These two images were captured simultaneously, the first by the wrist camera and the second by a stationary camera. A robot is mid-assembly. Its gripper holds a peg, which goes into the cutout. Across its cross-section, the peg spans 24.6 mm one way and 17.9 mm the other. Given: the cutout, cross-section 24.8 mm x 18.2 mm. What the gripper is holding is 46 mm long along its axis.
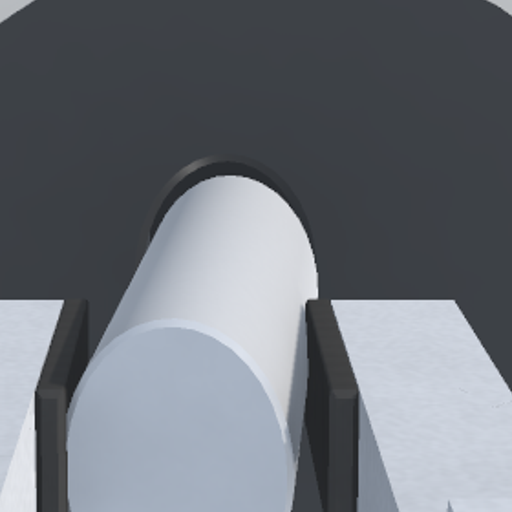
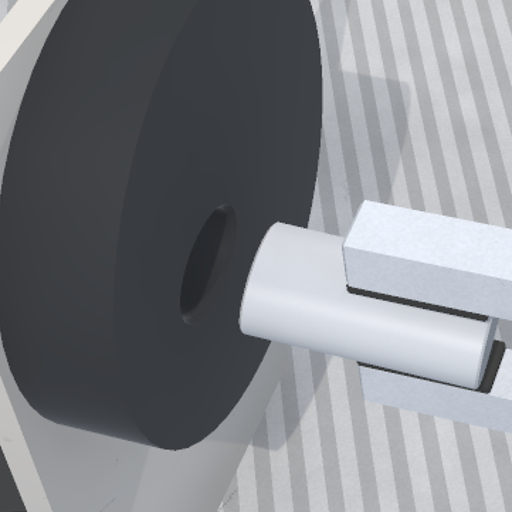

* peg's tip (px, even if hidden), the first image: [231, 289]
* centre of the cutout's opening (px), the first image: [225, 273]
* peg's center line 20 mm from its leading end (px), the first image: [211, 355]
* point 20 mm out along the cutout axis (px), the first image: [229, 322]
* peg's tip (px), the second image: [259, 276]
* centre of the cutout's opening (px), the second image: [209, 263]
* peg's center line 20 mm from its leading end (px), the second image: [359, 300]
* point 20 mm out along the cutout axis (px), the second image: [305, 284]
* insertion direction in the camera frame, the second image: [-0.96, -0.19, 0.21]
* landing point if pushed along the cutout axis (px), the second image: [207, 265]
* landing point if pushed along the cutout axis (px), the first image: [229, 264]

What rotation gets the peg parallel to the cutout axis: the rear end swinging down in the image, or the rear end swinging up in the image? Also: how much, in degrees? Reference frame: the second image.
1 degree up

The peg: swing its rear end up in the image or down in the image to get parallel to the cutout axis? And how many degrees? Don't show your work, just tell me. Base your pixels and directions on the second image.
1 degree up

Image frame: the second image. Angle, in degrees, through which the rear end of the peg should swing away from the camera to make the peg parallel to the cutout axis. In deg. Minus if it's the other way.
-7

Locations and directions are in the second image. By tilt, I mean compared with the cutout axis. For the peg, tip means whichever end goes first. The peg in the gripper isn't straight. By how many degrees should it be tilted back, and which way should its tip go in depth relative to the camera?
7°, tip away from the camera

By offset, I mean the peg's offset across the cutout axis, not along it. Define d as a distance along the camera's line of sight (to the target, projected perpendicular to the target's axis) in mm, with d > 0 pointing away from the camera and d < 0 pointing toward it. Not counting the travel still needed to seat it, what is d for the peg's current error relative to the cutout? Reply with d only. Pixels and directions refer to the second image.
-0.9

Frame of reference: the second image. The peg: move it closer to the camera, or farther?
Farther

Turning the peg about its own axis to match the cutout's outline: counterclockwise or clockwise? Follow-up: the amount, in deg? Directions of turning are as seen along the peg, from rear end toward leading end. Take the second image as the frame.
1 degree clockwise

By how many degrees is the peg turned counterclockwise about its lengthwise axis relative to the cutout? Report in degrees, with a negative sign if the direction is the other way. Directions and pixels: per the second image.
1

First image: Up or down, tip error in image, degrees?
Up 3°

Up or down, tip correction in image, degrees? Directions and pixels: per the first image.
Down 3°
